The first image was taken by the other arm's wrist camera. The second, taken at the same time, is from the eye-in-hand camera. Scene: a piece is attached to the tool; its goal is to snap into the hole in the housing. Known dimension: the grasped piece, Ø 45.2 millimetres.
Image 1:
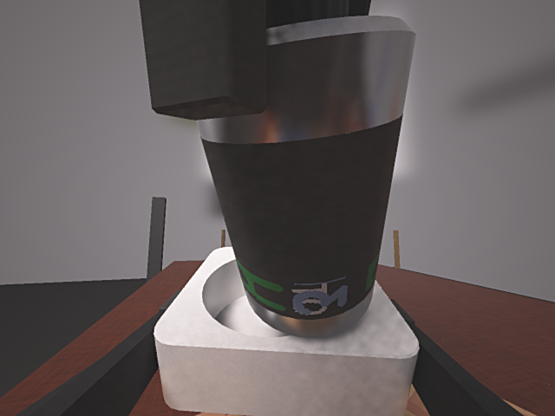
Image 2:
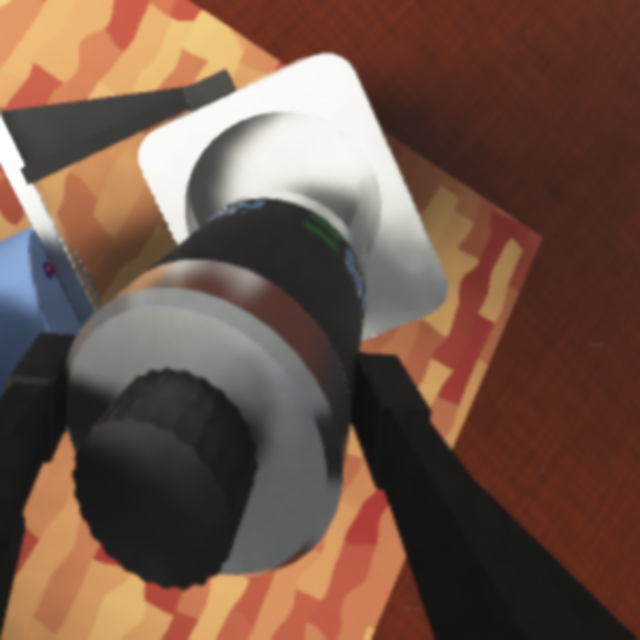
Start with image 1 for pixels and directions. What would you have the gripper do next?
Tilt the piece's tail end 6 degrees right and 17 degrees to the far side, pivoting on its leading end. Move the piece 0.0136 m left and 0.0071 m to the far side. Then guide it straight in.
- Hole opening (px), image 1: (271, 282)
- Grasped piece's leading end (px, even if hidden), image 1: (306, 278)
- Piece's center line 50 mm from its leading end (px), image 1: (296, 142)
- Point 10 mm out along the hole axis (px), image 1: (271, 260)
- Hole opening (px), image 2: (281, 208)
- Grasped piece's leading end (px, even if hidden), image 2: (279, 270)
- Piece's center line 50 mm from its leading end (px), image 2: (223, 370)
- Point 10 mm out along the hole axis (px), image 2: (285, 217)
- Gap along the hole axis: 0.0073 m
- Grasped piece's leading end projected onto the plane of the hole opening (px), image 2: (277, 261)
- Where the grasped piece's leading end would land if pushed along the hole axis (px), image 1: (305, 295)
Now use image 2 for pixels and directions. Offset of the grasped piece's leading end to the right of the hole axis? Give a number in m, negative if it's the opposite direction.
-0.0061
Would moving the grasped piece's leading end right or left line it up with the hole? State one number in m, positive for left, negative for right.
-0.0061
